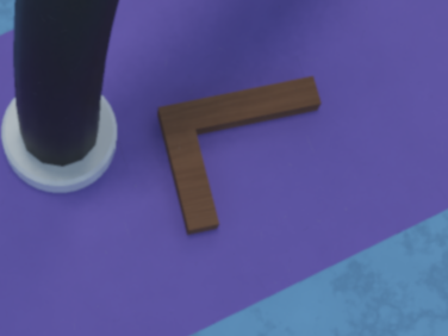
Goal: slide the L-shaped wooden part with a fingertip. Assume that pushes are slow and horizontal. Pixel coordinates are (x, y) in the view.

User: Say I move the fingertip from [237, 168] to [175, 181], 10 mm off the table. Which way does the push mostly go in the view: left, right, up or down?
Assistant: left

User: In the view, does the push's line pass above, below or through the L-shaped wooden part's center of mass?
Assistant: Below it

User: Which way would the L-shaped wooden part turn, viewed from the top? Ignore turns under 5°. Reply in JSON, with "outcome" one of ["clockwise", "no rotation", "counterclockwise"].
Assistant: {"outcome": "clockwise"}
